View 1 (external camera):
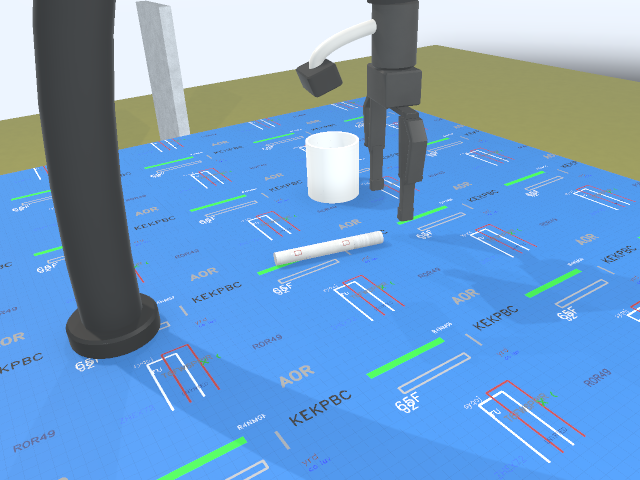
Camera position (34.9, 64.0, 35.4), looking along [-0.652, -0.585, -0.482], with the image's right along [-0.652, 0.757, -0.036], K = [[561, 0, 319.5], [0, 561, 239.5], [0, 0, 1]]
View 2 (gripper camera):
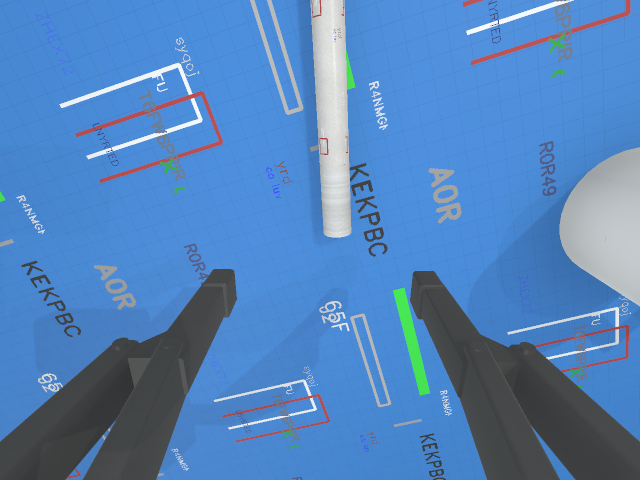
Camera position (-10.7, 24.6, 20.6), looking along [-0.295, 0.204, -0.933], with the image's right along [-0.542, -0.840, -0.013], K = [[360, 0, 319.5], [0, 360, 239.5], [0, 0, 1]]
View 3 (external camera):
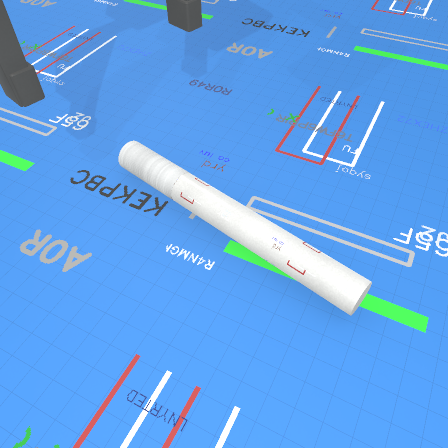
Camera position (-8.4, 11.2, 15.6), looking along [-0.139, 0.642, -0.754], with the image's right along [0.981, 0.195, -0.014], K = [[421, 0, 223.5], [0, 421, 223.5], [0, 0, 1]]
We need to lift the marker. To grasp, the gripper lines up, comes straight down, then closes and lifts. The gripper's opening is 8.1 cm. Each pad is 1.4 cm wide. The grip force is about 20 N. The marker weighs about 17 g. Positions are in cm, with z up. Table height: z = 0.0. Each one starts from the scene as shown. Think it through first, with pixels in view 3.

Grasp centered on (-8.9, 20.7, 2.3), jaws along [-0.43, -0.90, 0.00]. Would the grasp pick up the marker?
Open fingertips: (199, 348) and (317, 205)
Their height above the table: 2.3 cm
Way in: clear.
Between the pads: nothing. They close 0.7 cm short of it.
Answer: No

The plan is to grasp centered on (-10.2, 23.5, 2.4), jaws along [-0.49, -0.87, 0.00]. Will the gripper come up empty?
Open fingertips: (179, 266) and (297, 159)
Their height above the table: 2.4 cm
Way in: clear.
Between the pads: nothing. They close 0.8 cm short of it.
Answer: Yes

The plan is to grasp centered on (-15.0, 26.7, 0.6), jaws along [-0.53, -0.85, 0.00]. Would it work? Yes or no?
Open fingertips: (98, 216) and (216, 139)
Their height above the table: 0.6 cm
Way in: clear.
The fingers overlap it by 1.0 cm from their tips.
Width at the pads: 1.6 cm
Once gripped, the pads press on it head-on.
Weight: about 17 g
Center of mass: (227, 215), 4.6 cm horizontally from the middle of where it's gripped
The pads can hold that.
Answer: Yes

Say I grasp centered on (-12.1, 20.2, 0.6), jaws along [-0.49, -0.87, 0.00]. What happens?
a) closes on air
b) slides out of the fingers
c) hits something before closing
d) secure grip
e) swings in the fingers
Open fingertips: (108, 360) and (244, 231)
Their height above the table: 0.6 cm
Way in: a finger hits the marker at (233, 207).
Answer: c
